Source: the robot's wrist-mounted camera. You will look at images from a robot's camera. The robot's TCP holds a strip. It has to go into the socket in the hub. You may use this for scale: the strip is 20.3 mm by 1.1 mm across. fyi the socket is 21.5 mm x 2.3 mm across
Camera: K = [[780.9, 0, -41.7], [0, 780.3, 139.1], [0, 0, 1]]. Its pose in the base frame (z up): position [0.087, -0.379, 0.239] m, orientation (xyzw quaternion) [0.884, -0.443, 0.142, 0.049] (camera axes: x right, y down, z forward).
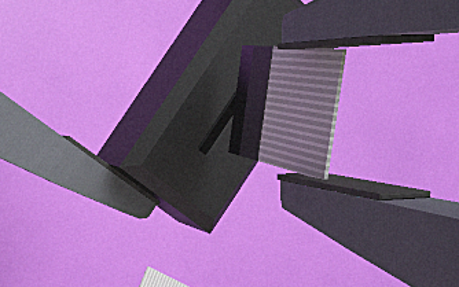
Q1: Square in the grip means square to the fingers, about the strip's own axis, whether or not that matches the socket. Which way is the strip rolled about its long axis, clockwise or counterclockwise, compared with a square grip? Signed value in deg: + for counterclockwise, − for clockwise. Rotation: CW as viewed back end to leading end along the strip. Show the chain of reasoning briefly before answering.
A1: Across its leading end, its midline runs from (230, 152) to (244, 45)
Square in the fingers, that would run from (235, 152) to (239, 45)
So it's rolled about 6° clockwise
Final answer: -6

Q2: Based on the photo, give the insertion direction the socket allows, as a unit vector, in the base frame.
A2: [0.15, 0.00, -0.99]

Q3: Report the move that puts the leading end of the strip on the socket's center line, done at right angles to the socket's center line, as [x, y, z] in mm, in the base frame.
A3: [0.2, -3.0, 0.0]

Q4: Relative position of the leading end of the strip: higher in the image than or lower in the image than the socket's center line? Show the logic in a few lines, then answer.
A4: Leading end at (237, 99), socket at (232, 107)
Gap along the axis ≈ 5.8 mm
Pushed straight in, it lands at (221, 98)
Its miss has a component of 8.0 px up in the image
Scale that way ≈ 5.11 px/mm
Offset = 8.0 / 5.11 = 1.6 mm
Final answer: higher

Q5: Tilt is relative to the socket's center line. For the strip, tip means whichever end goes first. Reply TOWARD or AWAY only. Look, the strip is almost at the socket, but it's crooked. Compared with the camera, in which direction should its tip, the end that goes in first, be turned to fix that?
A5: TOWARD

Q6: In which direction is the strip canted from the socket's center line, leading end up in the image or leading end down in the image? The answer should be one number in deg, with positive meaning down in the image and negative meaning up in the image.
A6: -3

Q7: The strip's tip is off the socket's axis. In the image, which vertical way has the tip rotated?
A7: Up

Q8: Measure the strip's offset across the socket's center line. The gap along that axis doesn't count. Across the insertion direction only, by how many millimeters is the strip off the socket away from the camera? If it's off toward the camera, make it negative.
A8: -2.6 mm

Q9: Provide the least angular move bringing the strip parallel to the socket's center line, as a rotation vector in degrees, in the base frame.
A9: [0, 4, 0]

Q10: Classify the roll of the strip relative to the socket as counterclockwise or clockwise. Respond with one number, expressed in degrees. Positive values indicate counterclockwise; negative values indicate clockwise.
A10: 31

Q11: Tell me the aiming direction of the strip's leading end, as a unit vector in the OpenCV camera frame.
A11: [-0.17, -0.14, 0.98]

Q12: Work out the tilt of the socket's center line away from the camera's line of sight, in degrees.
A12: 31°

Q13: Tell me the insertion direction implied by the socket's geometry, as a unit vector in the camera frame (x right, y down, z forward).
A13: [-0.21, -0.08, 0.98]

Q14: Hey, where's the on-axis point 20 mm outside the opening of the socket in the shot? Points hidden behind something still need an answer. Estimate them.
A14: (296, 111)

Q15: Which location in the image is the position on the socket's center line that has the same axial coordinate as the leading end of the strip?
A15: (249, 108)

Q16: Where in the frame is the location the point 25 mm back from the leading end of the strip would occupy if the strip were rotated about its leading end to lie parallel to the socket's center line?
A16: (325, 104)
